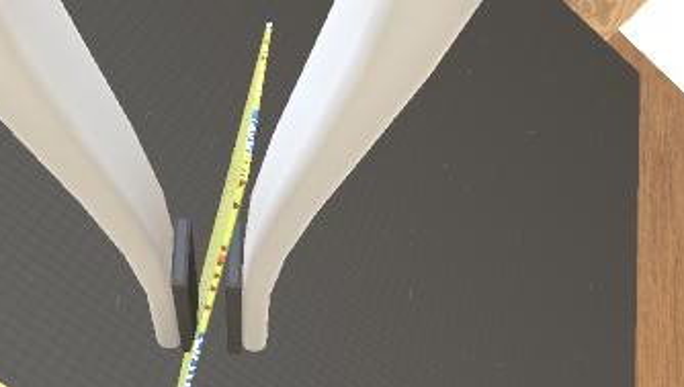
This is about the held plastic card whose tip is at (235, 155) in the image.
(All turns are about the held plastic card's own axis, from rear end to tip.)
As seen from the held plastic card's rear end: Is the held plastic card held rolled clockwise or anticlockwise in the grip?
clockwise
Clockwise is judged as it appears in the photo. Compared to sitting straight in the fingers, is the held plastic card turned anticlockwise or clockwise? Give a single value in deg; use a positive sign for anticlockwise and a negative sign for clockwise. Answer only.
-14
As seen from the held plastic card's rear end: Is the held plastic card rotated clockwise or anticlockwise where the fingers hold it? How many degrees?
clockwise, 14°
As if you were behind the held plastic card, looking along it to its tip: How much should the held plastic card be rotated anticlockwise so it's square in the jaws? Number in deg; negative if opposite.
14
